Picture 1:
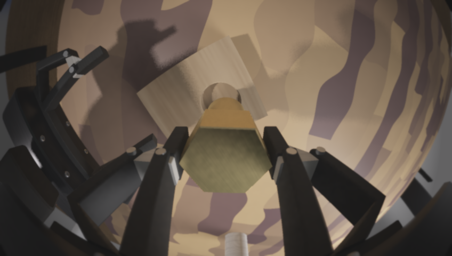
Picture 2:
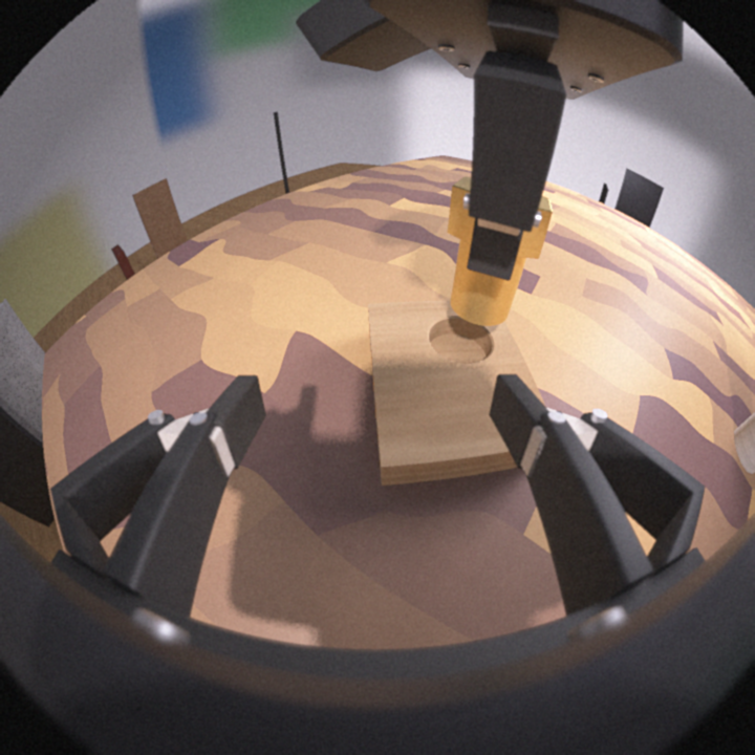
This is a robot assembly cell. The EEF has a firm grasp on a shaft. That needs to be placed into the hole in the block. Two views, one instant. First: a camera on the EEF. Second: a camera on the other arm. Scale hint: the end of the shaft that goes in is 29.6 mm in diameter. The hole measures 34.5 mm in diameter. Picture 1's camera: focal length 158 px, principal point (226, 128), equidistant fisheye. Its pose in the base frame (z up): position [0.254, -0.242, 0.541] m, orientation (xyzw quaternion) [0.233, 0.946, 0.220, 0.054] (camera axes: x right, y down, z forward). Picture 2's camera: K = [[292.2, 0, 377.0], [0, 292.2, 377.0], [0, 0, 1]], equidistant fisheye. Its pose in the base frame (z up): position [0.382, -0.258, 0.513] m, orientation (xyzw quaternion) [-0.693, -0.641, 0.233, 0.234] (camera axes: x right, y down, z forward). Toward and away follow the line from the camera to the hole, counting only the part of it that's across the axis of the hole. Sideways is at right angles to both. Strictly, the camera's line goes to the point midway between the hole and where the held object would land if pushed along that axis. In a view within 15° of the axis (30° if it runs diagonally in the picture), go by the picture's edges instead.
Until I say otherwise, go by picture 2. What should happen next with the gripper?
Move the shaft 5.1 mm left and 4.6 mm to the near side. Then push it straight in.
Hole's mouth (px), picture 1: (220, 102)
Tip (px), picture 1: (225, 115)
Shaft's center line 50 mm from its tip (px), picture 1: (226, 154)
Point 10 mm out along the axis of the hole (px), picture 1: (220, 105)
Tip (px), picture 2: (479, 306)
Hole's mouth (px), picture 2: (461, 337)
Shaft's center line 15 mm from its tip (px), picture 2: (486, 280)
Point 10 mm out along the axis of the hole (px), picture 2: (464, 323)
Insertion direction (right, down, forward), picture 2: [0.02, 0.62, 0.78]
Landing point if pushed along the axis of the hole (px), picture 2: (471, 335)
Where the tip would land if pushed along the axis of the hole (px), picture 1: (225, 107)
